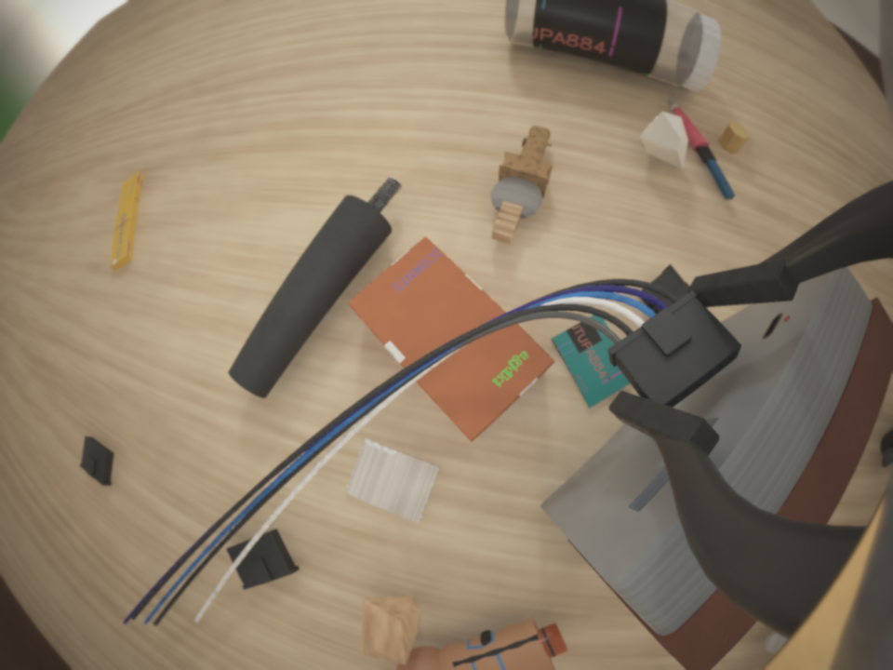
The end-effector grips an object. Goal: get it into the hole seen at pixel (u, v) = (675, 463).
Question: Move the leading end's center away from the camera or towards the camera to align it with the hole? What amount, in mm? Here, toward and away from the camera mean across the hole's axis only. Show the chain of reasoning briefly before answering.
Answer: Leading end at (700, 382), hole at (675, 463)
Gap along the axis ≈ 7.7 mm
Pushed straight in, it lands at (718, 405)
Its miss has a component of 13.2 px away from the camera
Scale that way ≈ 1.47 px/mm
Offset = 13.2 / 1.47 = 9.0 mm
=> Towards, 9.0 mm

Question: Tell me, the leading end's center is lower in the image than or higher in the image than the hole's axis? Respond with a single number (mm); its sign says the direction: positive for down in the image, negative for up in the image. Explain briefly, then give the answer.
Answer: Leading end at (700, 382), hole at (675, 463)
Gap along the axis ≈ 7.7 mm
Pushed straight in, it lands at (718, 405)
Its miss has a component of 70.3 px up in the image
Scale that way ≈ 4.22 px/mm
Offset = 70.3 / 4.22 = 16.7 mm
=> -16.7

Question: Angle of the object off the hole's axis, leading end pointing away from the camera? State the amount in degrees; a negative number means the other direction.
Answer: -30

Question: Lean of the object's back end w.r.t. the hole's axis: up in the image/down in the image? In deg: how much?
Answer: Up, 3 deg

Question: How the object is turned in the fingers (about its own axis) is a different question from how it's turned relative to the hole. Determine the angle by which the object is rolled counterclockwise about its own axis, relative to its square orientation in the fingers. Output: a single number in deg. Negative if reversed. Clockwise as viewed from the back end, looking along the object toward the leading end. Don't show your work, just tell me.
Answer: 8

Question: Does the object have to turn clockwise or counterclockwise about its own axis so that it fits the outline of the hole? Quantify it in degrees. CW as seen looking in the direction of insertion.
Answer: Counterclockwise, 8 deg

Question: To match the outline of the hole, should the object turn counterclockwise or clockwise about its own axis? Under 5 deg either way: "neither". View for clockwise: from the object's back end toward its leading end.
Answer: Counterclockwise
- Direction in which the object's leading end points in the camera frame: [0.32, 0.68, -0.66]
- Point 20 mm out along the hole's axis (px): (622, 400)
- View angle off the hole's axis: 68 deg
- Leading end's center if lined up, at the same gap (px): (655, 439)
